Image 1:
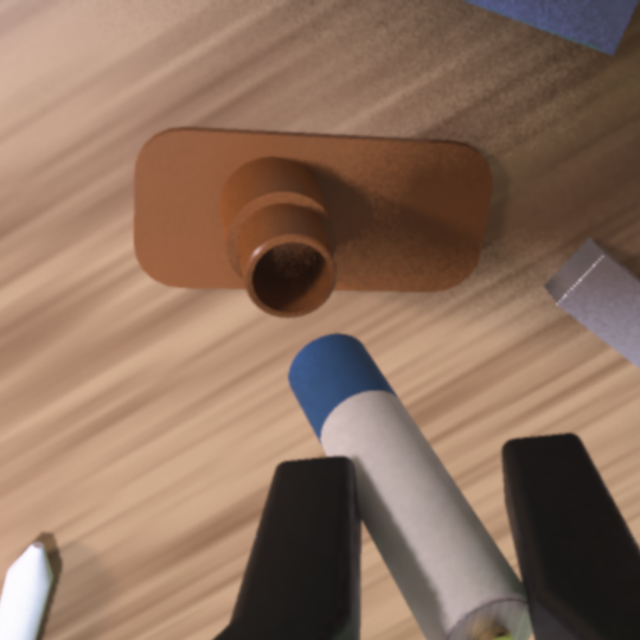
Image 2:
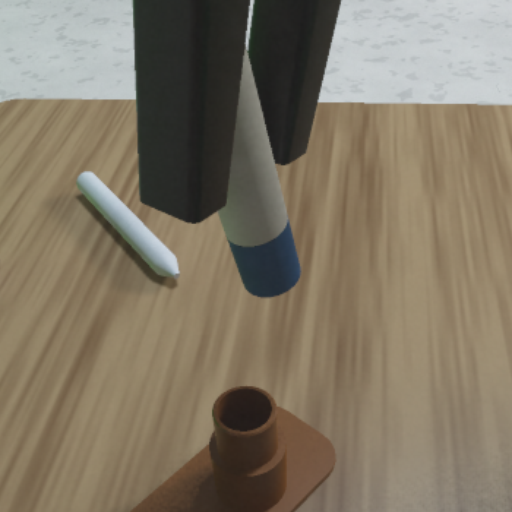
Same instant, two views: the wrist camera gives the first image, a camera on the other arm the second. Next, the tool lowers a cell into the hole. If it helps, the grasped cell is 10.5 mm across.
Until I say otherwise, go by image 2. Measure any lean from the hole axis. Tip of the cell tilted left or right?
Right
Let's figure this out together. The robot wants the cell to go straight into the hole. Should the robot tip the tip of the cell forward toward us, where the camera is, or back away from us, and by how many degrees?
Forward toward us, 5 degrees.
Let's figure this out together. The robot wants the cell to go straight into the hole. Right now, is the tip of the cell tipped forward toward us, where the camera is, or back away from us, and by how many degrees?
Back away from us, 5 degrees.
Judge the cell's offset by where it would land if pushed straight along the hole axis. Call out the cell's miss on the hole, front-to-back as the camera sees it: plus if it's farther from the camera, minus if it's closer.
-5 mm
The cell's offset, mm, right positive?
7 mm
